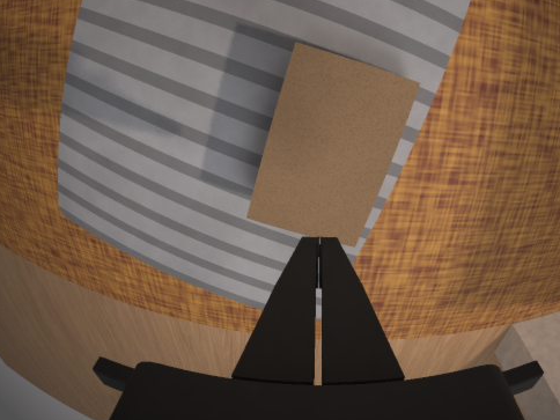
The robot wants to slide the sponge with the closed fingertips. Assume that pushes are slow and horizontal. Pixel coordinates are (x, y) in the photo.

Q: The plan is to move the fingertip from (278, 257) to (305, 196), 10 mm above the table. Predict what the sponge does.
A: It slides along with almost no turn.
